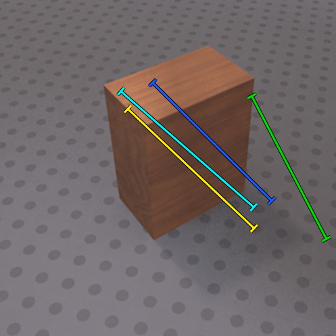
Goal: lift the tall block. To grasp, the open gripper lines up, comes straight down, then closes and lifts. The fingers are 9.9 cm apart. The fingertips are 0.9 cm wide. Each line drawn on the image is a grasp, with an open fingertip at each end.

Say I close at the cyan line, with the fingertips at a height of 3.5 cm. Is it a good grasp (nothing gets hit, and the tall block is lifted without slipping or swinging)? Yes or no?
Yes
